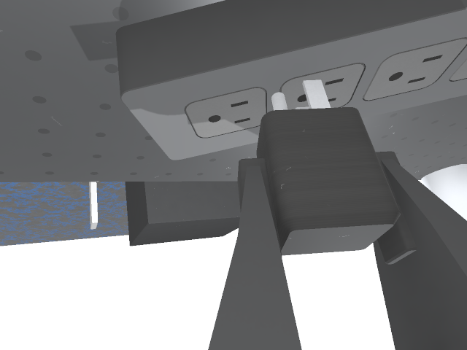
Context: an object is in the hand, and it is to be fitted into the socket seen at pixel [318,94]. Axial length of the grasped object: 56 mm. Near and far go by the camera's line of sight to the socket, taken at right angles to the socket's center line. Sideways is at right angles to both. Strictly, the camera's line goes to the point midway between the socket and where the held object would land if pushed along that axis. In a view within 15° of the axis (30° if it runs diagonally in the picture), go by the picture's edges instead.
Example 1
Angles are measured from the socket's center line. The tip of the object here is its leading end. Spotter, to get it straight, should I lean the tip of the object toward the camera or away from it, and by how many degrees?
Toward the camera, 13.3°
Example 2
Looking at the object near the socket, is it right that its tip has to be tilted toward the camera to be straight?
Yes
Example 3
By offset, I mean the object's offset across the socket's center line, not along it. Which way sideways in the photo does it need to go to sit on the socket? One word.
right
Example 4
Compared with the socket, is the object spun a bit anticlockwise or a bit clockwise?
clockwise
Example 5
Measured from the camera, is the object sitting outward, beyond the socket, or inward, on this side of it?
Inward
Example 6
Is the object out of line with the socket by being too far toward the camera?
Yes
